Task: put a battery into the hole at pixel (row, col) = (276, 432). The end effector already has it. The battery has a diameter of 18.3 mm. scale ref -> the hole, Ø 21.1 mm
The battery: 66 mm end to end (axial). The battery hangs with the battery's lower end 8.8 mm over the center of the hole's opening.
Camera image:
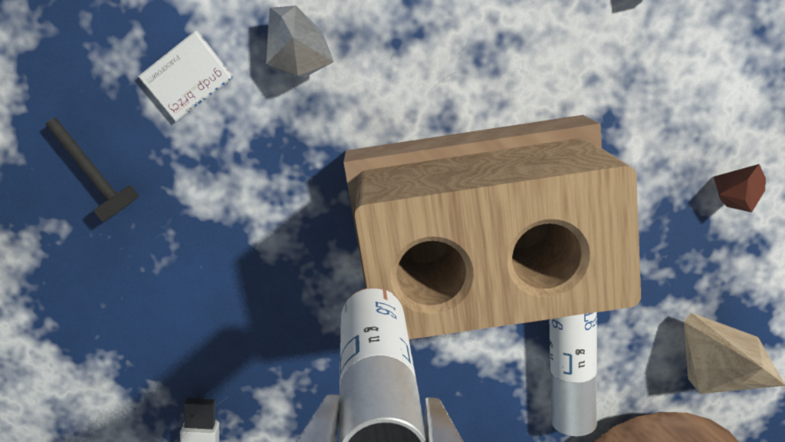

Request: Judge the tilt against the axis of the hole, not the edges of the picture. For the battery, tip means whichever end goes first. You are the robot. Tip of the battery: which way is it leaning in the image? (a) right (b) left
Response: b

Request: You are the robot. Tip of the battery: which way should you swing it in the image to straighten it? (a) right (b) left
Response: a

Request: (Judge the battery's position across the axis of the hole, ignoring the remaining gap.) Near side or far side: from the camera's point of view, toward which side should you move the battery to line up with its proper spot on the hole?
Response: Near side

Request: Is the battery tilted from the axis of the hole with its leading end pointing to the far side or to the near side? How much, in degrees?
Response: 0°

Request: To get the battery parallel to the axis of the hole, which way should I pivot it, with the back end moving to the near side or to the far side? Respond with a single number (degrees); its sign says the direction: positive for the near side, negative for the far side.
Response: 0
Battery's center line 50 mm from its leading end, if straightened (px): [372, 414]
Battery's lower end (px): [372, 315]
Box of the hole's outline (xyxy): [397, 242, 466, 308]
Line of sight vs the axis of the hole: 23°
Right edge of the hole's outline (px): [466, 272]
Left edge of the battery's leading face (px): [341, 319]
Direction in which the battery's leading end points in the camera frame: [-0.06, -0.30, 0.95]

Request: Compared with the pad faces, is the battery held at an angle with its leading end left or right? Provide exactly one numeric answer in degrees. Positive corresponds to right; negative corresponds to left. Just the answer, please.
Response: -4
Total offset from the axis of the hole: 20 mm
